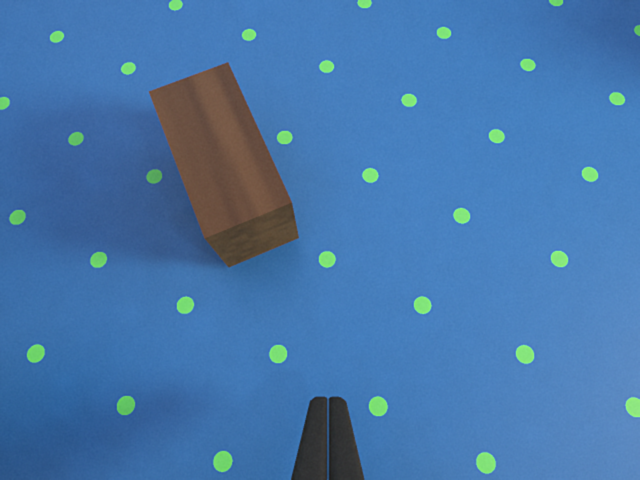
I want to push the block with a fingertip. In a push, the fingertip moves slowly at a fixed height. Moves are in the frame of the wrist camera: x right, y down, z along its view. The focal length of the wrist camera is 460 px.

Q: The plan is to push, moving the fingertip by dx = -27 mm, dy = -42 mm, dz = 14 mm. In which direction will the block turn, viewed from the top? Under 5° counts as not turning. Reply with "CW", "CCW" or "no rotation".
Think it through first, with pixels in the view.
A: The push goes from [328, 405] to [213, 208].
In the view, it goes mostly up.
The center of mass is at [228, 169]. Projected to the push's height, it's at [225, 163].
The push's line passes left of the center of mass.
Pushing up, left of the center of mass, turns it clockwise.
Answer: CW
